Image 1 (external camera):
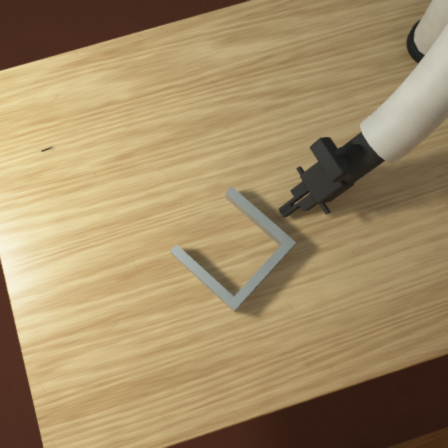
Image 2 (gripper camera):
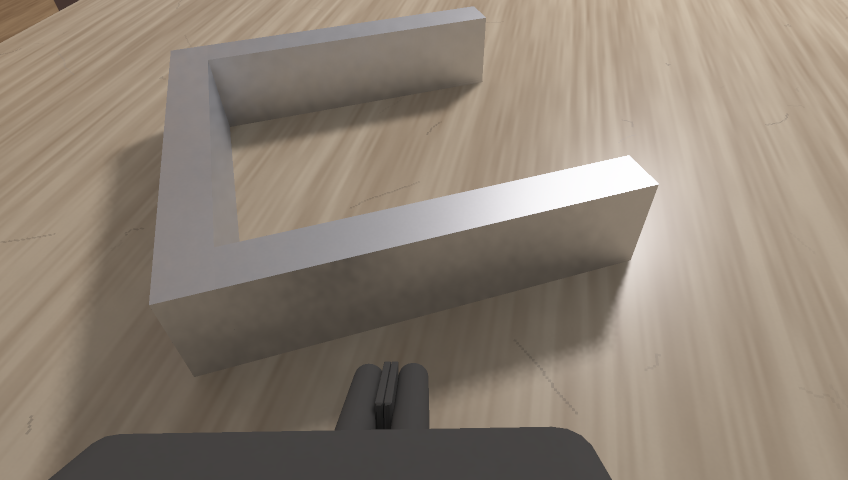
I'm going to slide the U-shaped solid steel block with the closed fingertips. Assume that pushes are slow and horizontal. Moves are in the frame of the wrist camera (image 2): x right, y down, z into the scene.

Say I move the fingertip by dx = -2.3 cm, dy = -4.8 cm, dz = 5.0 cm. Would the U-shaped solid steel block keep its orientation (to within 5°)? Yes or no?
Yes

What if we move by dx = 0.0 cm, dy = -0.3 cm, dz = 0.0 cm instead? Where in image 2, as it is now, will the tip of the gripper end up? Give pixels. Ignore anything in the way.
(392, 378)

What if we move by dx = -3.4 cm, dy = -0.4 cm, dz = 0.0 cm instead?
(253, 375)

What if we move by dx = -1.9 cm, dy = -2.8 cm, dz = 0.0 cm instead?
(315, 276)

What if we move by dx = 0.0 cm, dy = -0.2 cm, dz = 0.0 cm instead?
(392, 385)
